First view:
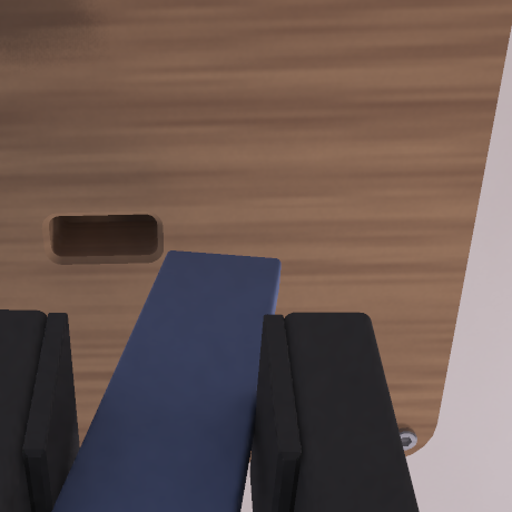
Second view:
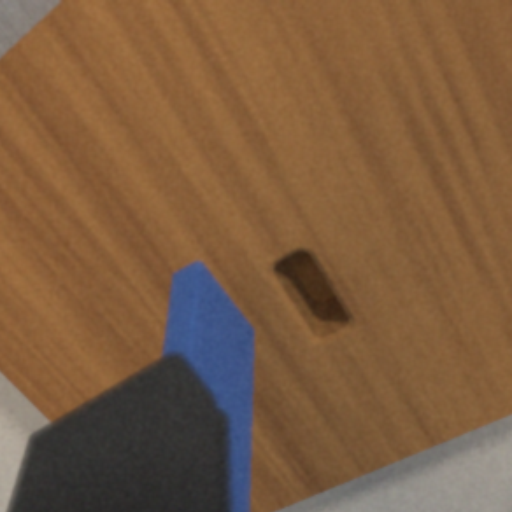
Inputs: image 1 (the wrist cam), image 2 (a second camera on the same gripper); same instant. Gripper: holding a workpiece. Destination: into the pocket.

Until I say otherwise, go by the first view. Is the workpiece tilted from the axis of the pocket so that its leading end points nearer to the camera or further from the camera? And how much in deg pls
further, 3 degrees

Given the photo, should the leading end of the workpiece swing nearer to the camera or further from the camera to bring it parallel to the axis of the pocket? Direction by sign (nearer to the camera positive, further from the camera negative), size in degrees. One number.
+3

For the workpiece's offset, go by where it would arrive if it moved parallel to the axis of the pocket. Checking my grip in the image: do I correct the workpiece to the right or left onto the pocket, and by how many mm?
Left, 17 mm

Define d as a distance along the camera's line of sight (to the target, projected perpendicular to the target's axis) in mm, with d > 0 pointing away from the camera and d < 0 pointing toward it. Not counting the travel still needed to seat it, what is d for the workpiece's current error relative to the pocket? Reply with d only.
-7

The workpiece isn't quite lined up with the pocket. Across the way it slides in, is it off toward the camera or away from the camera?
toward

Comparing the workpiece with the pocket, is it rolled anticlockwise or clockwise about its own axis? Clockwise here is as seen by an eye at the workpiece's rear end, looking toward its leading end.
clockwise

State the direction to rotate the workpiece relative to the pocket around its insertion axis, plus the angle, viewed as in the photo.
counterclockwise, 2°
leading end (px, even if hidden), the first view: (223, 270)
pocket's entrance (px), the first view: (103, 238)
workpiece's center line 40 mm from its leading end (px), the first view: (170, 442)
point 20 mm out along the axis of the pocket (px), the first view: (92, 303)
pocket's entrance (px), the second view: (311, 298)
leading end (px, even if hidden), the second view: (215, 302)
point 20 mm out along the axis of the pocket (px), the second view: (313, 364)
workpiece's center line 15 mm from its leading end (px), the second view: (209, 377)
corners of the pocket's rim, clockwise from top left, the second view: (269, 270), (305, 248), (352, 325), (318, 343)
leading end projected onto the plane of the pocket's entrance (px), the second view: (225, 232)
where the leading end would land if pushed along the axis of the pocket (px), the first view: (218, 199)

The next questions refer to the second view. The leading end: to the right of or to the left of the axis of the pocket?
left

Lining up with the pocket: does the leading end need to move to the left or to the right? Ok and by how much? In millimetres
right, 15 mm
